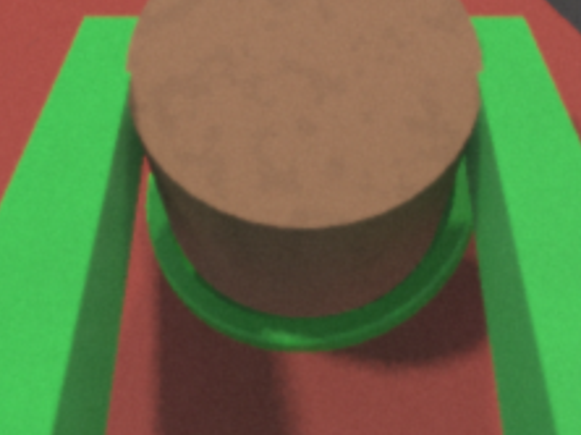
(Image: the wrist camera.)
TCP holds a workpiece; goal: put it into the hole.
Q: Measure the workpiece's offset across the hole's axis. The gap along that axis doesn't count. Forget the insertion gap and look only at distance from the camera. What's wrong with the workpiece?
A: Too close to the camera.

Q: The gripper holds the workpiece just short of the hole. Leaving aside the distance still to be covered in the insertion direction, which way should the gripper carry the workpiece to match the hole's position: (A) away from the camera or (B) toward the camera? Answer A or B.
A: A

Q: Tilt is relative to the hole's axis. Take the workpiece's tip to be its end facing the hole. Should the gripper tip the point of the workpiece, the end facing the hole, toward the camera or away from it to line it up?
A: Toward the camera

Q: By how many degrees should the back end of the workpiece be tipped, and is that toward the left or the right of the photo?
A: 9°, toward the left.

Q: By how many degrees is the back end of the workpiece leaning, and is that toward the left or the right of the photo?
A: 9°, toward the right.
